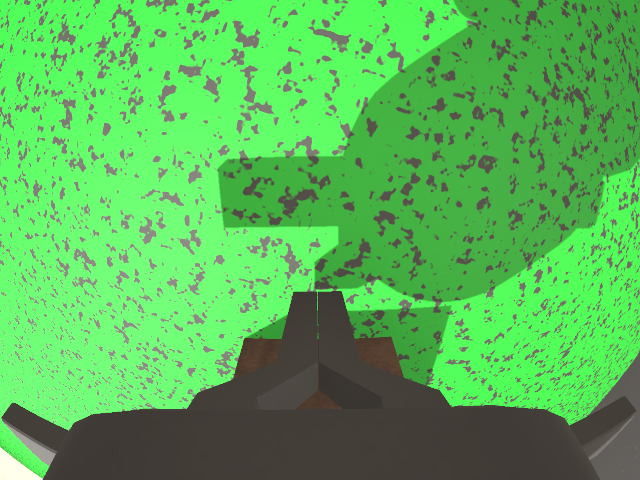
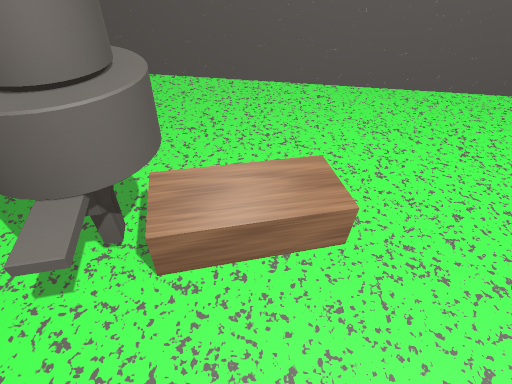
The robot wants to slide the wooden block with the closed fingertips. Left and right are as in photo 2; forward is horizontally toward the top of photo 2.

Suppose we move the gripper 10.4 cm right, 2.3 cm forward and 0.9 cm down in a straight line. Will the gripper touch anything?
Yes
